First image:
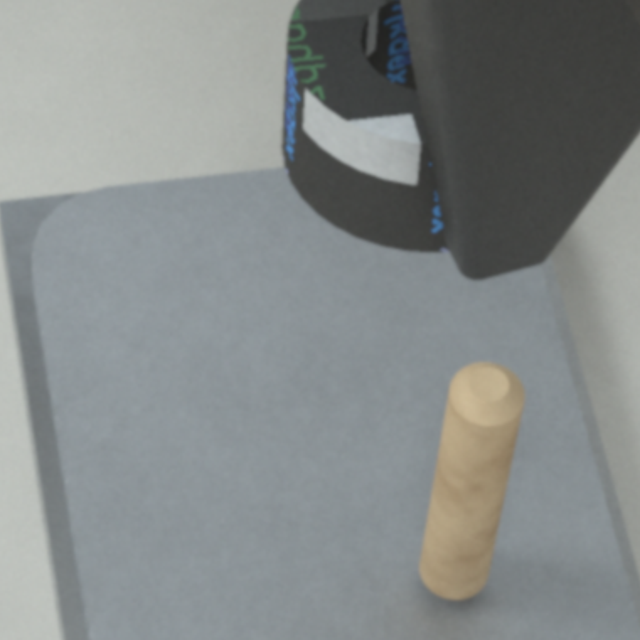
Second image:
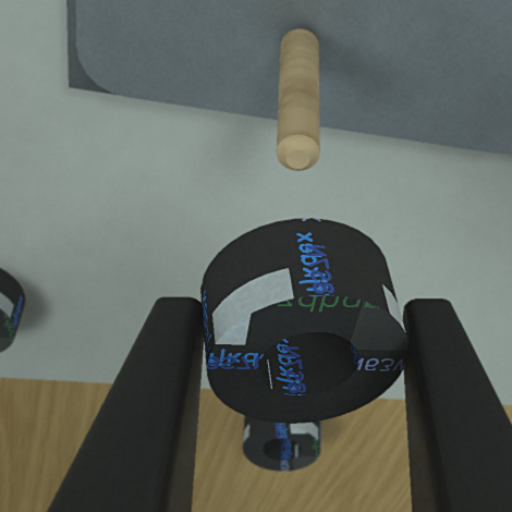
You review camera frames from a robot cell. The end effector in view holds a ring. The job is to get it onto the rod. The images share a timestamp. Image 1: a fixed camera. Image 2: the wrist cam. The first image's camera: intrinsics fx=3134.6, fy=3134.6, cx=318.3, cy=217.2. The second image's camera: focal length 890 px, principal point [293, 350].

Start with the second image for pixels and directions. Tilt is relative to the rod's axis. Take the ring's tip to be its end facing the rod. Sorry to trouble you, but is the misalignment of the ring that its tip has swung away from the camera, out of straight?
No
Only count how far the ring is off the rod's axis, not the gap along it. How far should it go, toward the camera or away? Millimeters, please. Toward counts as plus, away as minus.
-12.0 mm
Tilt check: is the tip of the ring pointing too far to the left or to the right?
left
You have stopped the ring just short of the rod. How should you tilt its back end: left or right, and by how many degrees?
Left, 8°
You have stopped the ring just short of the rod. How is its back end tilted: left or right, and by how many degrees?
Right, 8°
